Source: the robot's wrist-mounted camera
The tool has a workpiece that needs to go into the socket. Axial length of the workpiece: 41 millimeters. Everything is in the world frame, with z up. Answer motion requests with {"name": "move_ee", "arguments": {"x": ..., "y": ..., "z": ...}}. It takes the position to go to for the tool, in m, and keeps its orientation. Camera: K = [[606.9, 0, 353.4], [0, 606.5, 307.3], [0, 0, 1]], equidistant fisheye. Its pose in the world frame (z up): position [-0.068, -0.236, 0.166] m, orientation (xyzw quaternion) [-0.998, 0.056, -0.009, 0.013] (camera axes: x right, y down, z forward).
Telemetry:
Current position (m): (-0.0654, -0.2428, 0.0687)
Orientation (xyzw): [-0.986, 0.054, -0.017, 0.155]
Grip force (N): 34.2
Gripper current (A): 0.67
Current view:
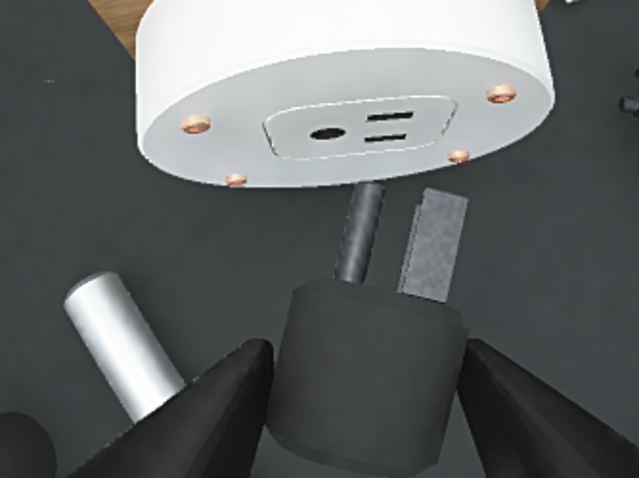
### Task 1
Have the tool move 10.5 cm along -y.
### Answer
{"name": "move_ee", "arguments": {"x": -0.0654, "y": -0.3478, "z": 0.0687}}
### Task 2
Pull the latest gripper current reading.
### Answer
0.67 A
